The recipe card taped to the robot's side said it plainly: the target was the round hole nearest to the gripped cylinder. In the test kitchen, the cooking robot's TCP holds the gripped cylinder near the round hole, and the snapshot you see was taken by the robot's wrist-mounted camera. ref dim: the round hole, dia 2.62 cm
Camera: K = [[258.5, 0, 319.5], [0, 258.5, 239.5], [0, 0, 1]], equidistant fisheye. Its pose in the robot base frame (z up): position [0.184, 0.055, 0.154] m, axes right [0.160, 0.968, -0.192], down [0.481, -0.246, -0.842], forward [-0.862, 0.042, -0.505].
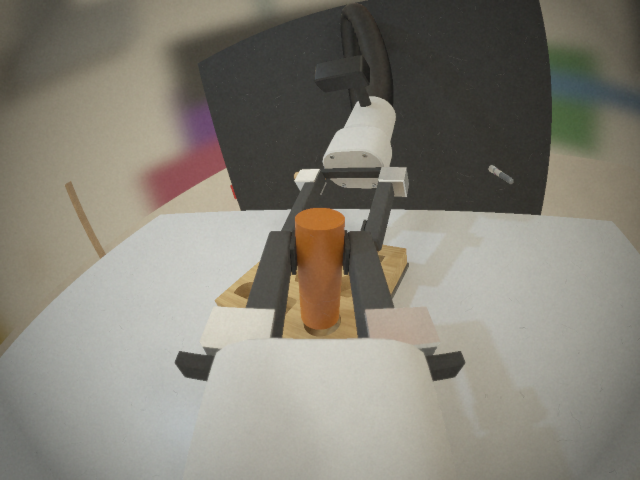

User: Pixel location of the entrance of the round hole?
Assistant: (322, 321)
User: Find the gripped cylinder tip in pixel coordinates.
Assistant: (320, 315)
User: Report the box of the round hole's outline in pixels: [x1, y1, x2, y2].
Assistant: [303, 307, 341, 336]
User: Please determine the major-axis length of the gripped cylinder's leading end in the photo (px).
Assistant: 38 px
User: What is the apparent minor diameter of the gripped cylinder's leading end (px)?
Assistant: 28 px
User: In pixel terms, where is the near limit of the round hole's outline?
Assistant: (326, 335)
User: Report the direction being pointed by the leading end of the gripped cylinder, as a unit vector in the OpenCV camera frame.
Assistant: [0.00, 0.86, 0.52]
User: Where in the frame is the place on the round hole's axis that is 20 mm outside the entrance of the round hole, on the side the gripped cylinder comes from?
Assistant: (316, 301)
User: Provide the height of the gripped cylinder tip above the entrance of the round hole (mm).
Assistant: 8.3 mm
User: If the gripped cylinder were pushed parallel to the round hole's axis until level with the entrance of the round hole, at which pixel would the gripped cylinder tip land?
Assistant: (322, 323)
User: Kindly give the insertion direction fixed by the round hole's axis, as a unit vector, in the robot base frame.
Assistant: [0.00, 0.00, -1.00]
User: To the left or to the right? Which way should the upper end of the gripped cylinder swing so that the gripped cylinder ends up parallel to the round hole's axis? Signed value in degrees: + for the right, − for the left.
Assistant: -11
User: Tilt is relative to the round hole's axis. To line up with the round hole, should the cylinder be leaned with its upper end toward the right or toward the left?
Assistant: Its upper end should be leaned toward the left.
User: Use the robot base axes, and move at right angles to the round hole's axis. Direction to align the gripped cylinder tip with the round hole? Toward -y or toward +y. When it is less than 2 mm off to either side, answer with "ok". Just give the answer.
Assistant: ok
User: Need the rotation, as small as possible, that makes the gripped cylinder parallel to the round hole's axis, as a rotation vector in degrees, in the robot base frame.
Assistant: [11, -2, 0]
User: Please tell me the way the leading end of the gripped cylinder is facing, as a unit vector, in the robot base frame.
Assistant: [-0.04, -0.19, -0.98]
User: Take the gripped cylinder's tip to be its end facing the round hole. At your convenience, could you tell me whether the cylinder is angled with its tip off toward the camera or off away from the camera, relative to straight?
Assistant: Away
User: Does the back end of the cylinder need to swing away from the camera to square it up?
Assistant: Yes
